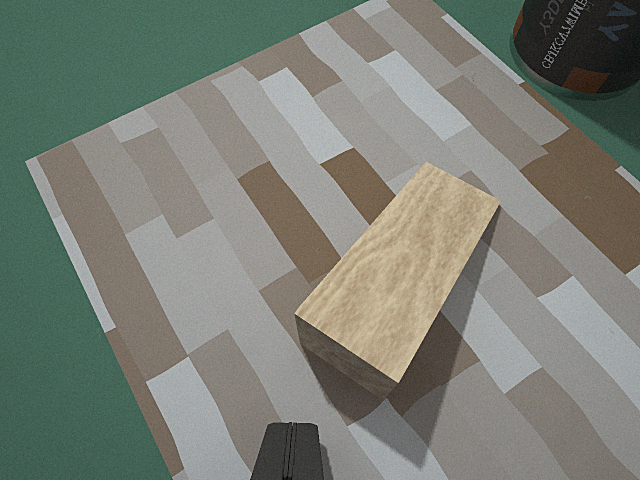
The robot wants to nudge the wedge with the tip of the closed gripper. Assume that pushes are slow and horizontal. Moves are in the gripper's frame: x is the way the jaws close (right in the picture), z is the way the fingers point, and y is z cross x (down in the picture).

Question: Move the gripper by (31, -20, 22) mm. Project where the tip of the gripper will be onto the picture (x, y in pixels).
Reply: (383, 337)

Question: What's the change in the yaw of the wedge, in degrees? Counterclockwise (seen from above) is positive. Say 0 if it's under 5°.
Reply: 13

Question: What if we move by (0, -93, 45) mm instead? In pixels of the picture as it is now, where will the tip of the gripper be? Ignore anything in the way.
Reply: (298, 115)

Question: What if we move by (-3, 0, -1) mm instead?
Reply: (284, 430)
